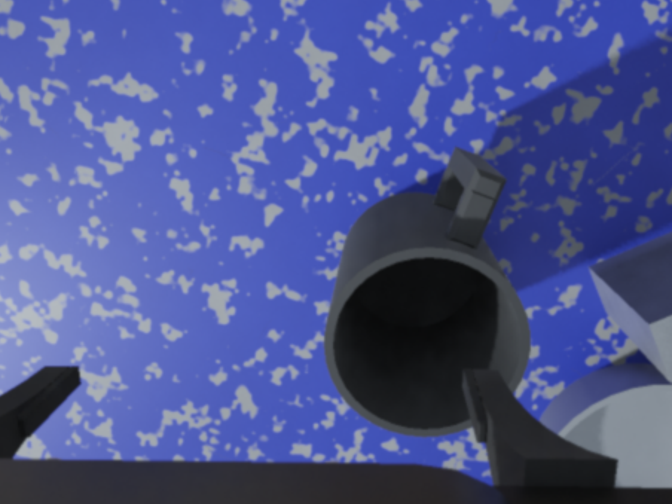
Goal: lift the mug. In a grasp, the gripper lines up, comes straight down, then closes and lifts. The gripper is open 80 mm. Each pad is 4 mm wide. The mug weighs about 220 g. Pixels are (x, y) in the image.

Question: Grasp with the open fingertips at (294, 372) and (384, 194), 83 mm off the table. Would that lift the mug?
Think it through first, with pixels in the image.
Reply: Way in: clear.
The fingers overlap it by 16 mm from their tips.
They meet a corner or a slope.
That's too steep for friction to hold.
Answer: No.
